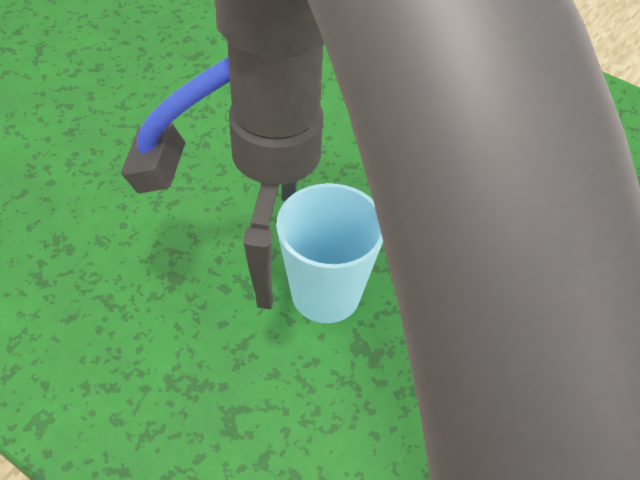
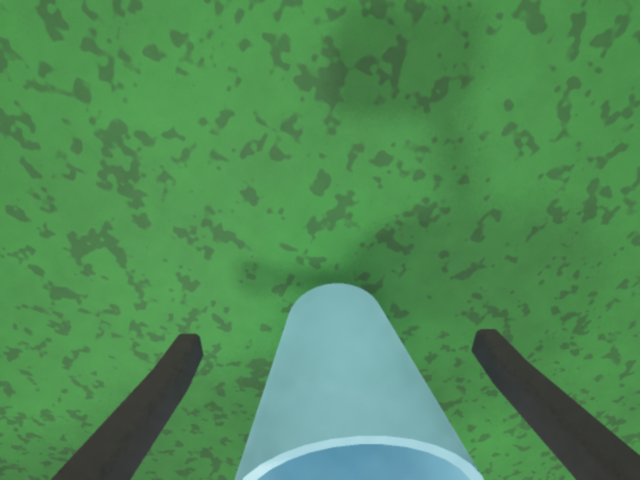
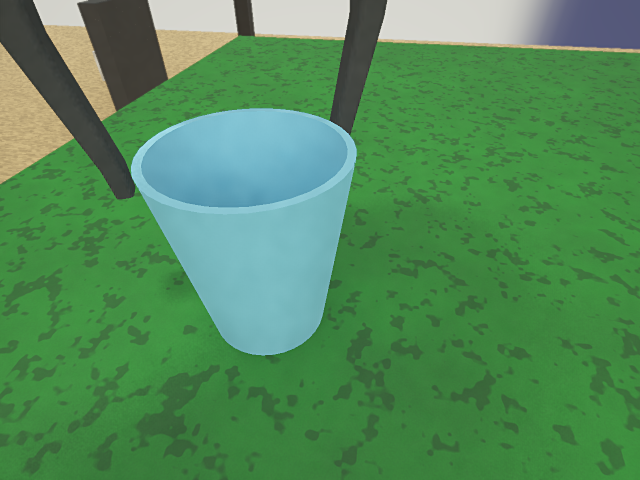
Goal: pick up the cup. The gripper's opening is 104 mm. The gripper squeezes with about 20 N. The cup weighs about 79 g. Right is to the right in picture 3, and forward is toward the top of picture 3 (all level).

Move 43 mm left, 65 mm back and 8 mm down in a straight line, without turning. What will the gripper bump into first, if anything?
The cup
